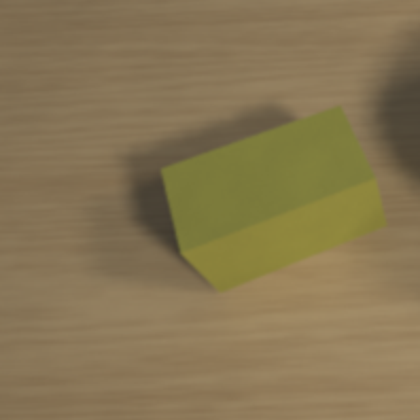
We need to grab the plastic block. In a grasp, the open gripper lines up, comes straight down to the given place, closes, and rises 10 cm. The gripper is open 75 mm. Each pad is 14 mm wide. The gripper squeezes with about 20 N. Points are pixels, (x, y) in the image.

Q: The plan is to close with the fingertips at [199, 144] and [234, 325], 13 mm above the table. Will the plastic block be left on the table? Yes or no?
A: No
